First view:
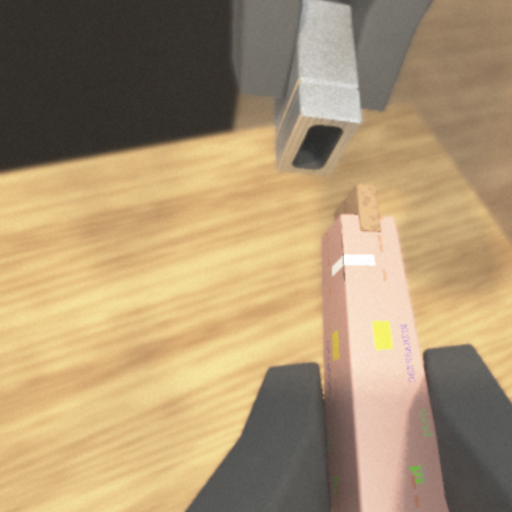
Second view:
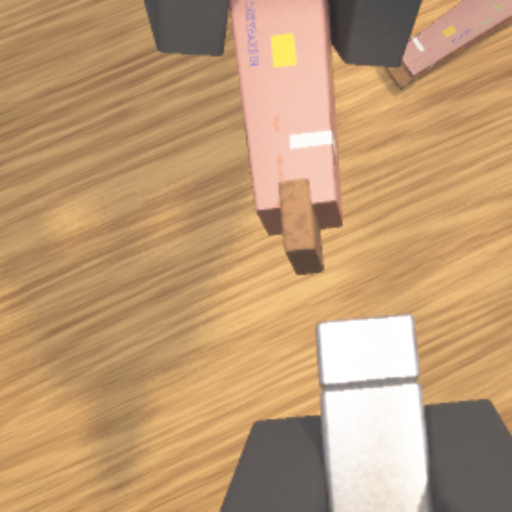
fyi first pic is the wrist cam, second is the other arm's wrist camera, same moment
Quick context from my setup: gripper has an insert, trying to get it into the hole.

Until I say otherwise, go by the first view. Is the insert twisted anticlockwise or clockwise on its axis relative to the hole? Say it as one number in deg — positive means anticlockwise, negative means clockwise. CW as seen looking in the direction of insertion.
-2
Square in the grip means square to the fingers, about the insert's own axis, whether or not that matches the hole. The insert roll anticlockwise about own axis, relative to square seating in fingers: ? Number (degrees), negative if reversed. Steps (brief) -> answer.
Across its tip, its midline runs from [344, 198] to [363, 199]
Square in the fingers, that would run from [344, 200] to [363, 198]
So it's rolled about 22° clockwise
Final answer: -22
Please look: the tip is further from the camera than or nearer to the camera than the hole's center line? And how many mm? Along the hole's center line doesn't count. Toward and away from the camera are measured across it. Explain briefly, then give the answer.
The first view: tip at [353, 199], hole at [316, 148]
The second view: tip at [305, 262], hole at [365, 330]
Let g be the gap along the axis, d the offset away from the first view's camera, and s the offset to the right in the first view
s ≈ 6.1 mm
In the first view it looks 9.5 mm out along the axis: 0.86 g + 0.51 d - 0.02 s = 9.5
In the second view it looks 9.1 mm out along the axis: 0.99 g - 0.14 d + 0.05 s = 9.1
Solving: g = 9.3 mm, d = 3.1 mm
Final answer: Further, 3.1 mm
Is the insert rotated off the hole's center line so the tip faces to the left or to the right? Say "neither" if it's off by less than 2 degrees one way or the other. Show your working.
Tip at [353, 199]
30 mm back along its center line: [371, 367]
If it were straight, that would be at [367, 366]
The difference has a component of 3.7 px to the right
At about 6.19 px/mm, that's 3.7 / 6.19 = 0.6 mm
Its rear end leans asin(0.6 / 30) = 1° that way, so its tip points to the left
Final answer: neither
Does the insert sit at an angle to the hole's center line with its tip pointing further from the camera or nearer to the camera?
Nearer
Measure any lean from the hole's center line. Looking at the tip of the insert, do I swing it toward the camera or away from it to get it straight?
Away
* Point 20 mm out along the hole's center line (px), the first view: [322, 250]
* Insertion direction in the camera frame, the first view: [-0.09, -0.89, 0.44]
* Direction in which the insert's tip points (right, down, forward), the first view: [-0.11, -0.91, 0.41]
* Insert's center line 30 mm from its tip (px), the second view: [285, 50]
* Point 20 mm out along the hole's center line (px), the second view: [352, 174]
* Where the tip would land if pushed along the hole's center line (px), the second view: [310, 336]
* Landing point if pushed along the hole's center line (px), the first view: [350, 154]
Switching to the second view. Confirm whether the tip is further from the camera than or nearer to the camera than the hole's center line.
Further
